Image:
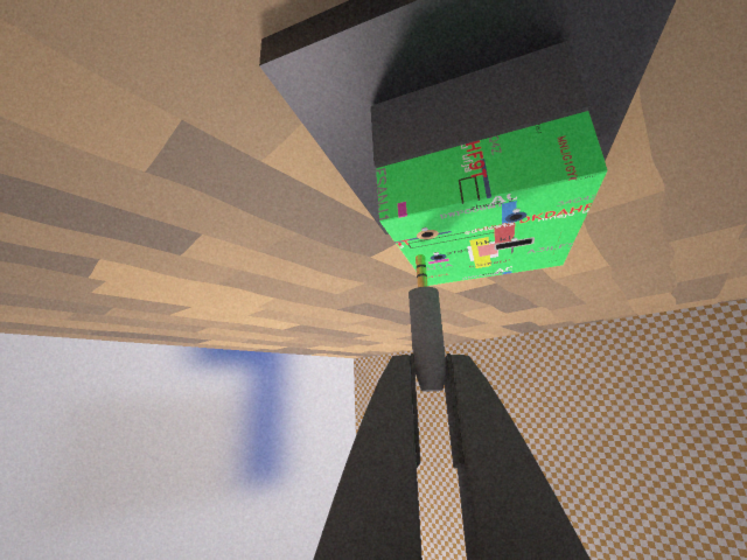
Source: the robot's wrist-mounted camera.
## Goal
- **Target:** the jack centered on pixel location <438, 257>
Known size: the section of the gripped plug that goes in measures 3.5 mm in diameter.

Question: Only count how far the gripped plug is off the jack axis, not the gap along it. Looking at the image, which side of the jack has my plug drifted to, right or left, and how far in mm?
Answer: Left, 6.7 mm

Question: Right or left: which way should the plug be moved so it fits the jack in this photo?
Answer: right

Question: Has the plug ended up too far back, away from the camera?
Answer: No

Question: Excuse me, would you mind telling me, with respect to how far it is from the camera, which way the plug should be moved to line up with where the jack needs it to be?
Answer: Farther from the camera

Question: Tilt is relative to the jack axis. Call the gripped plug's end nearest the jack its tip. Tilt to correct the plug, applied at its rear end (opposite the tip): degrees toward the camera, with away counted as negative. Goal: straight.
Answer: -5°
